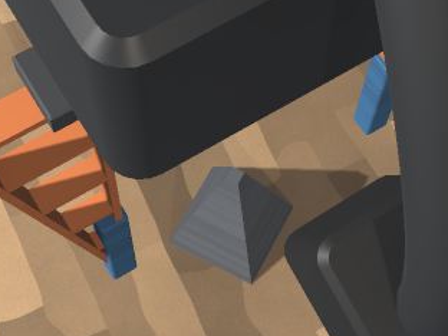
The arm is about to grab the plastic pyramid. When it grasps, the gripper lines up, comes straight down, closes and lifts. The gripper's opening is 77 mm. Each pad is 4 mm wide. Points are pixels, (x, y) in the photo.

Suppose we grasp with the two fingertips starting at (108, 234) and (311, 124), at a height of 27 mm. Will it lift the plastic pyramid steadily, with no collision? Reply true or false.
false
